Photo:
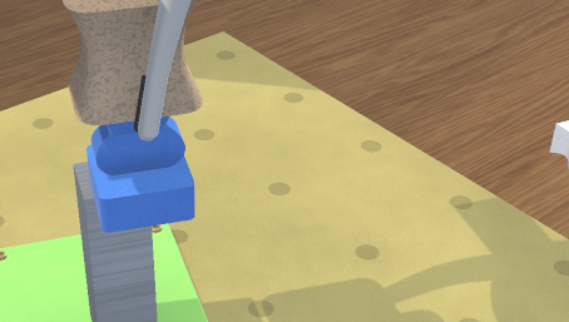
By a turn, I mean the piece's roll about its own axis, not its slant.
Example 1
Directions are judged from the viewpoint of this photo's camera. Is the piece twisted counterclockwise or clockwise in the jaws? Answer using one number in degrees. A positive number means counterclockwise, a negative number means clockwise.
-2.9
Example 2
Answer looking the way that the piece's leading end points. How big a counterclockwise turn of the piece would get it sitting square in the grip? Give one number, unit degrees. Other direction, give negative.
2.9
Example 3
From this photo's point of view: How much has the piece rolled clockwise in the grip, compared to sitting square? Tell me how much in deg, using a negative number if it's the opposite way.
2.9
